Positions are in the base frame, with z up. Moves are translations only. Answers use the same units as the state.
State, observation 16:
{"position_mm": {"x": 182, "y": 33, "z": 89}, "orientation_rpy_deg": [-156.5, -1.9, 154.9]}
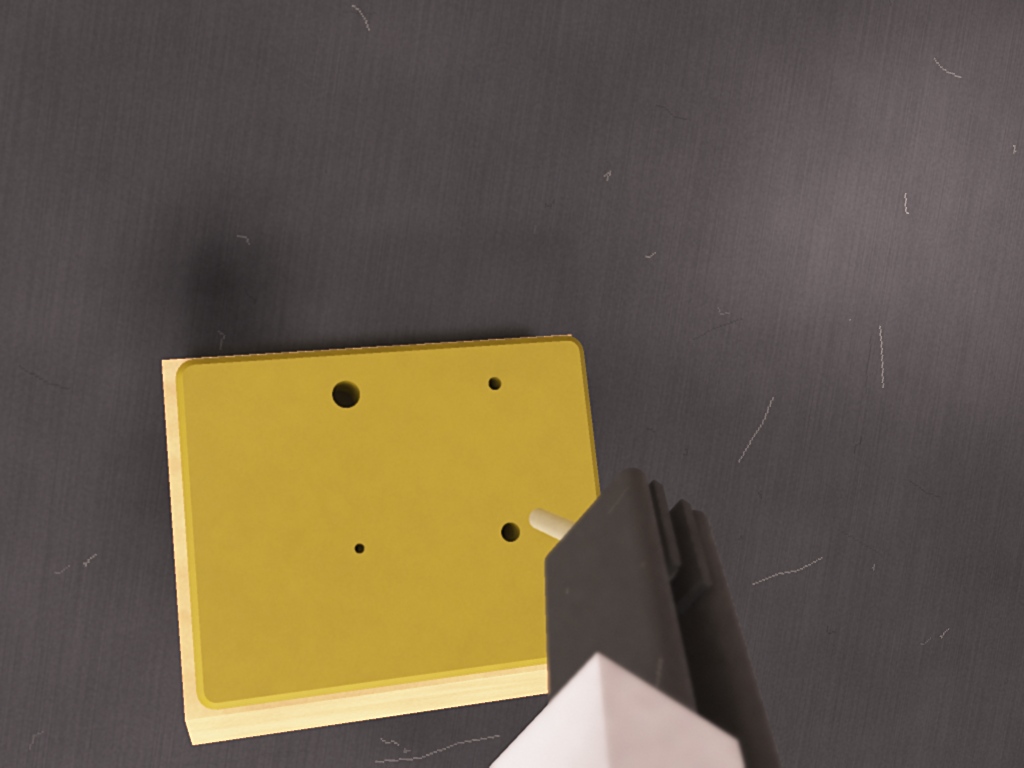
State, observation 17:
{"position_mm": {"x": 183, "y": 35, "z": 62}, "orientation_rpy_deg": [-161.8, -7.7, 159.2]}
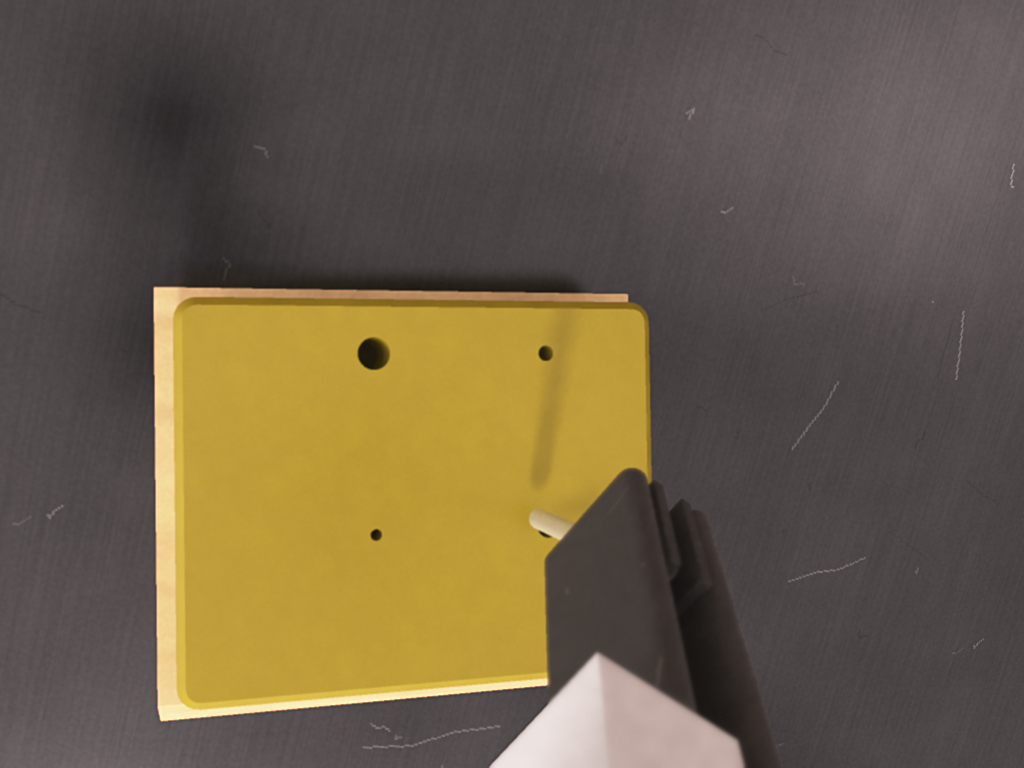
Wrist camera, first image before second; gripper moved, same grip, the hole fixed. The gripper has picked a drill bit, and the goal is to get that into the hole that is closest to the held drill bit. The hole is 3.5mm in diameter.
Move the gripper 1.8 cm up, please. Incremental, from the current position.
{"x": 0, "y": 0, "z": 18}
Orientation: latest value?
[-161.8, -7.7, 159.2]
